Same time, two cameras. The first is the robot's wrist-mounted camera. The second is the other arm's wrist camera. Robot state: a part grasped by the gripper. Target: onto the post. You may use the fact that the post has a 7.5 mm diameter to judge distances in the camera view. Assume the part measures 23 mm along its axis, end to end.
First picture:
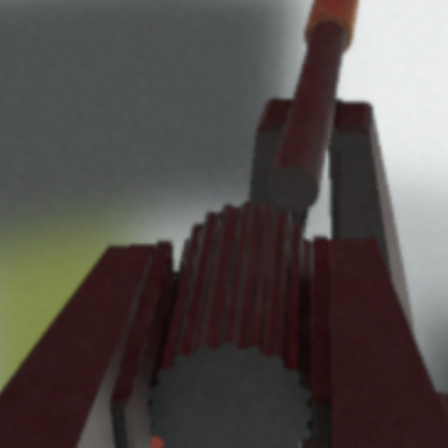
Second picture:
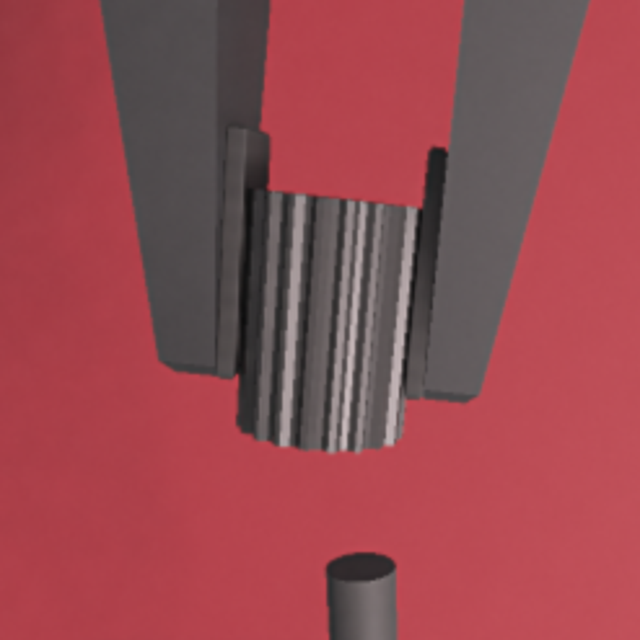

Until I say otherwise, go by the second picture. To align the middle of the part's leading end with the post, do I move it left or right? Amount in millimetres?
Right, 4 mm

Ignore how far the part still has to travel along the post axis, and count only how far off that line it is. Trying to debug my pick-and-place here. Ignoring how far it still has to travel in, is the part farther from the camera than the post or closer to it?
Farther

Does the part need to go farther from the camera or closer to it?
Closer to the camera, by 1 mm.

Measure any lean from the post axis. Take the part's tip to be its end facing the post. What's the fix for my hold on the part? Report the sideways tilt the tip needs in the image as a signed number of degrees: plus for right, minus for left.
7°

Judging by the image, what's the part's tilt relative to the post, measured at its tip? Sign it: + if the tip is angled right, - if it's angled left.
-7°
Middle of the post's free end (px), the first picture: (294, 189)
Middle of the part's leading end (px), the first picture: (248, 259)
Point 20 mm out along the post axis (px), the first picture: (271, 290)
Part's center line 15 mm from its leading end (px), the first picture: (237, 351)
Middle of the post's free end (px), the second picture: (360, 566)
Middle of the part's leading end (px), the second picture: (320, 428)
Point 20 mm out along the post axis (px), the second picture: (354, 383)
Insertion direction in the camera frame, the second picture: [0.00, 0.96, 0.27]
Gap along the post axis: 15 mm
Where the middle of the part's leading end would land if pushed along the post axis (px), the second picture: (326, 565)
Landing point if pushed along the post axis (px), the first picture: (268, 186)
